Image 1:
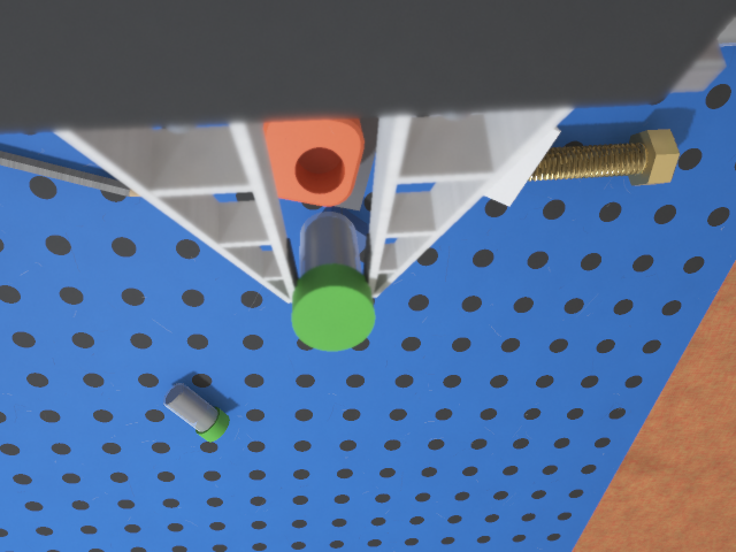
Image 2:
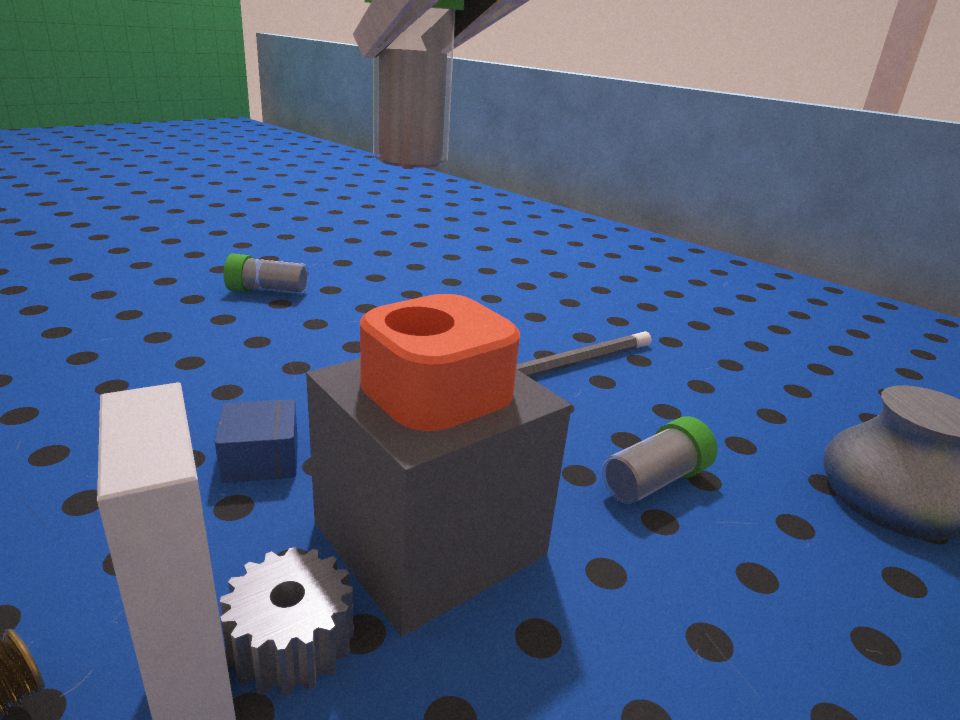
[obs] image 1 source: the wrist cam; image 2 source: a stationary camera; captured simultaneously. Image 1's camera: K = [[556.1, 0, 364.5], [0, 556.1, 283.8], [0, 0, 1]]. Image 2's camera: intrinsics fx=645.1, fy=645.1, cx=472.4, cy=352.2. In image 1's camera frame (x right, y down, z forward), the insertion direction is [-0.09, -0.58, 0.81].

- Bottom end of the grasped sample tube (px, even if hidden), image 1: (328, 235)
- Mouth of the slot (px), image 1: (320, 171)
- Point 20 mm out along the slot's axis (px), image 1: (321, 191)
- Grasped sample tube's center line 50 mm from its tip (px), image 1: (333, 319)
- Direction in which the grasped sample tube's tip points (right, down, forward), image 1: [-0.09, -0.58, 0.81]
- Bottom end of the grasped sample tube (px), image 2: (410, 160)
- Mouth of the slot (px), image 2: (419, 320)
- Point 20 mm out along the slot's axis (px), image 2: (421, 260)
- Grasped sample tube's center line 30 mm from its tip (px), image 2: (413, 43)
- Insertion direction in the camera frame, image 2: [-0.07, 0.89, 0.46]
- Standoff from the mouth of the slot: 49 mm
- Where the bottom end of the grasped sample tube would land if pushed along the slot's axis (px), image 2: (406, 318)
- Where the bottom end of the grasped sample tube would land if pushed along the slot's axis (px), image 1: (324, 179)

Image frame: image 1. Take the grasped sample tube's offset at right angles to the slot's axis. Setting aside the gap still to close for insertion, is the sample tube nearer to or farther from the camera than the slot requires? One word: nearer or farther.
farther

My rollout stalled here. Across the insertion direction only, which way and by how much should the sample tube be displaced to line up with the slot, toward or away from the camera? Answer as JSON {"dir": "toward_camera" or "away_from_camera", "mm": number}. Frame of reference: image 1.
{"dir": "toward_camera", "mm": 4}

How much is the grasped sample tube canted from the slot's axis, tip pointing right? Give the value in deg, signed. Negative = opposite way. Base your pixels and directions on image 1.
0

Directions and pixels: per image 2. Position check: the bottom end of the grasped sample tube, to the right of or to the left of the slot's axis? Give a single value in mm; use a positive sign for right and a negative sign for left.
-4
